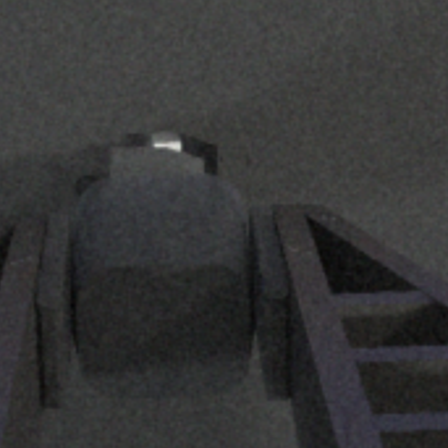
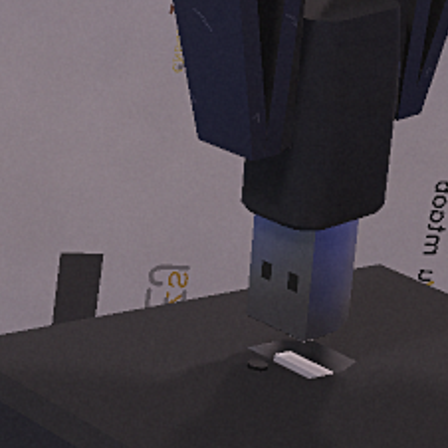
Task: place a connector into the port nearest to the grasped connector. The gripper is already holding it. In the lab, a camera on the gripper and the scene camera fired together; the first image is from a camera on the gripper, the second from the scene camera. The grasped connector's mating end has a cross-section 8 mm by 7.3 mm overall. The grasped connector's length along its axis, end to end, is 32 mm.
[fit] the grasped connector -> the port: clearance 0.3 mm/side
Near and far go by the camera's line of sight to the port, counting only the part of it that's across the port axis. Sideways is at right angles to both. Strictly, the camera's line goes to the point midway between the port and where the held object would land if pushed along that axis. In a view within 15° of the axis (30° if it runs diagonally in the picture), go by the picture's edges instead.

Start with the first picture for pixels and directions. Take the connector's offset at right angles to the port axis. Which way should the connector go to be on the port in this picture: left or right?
right

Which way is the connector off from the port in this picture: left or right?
left

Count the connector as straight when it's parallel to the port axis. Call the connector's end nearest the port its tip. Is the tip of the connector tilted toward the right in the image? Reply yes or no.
yes

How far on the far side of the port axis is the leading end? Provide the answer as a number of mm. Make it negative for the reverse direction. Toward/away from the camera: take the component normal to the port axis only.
-0.7

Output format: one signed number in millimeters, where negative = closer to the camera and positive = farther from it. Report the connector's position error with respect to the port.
-0.7
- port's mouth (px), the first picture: [169, 183]
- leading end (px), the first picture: [158, 193]
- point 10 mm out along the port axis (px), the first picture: [184, 218]
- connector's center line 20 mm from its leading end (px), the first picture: [161, 272]
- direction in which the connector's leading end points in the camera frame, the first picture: [-0.02, -0.29, 0.96]
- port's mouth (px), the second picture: [306, 356]
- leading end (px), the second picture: [301, 320]
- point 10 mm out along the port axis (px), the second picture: [322, 261]
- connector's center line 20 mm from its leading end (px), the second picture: [319, 127]
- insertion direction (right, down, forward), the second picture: [-0.09, 0.91, 0.39]
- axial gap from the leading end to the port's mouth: 3.9 mm
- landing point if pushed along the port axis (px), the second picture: [294, 357]
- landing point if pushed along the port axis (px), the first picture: [153, 180]
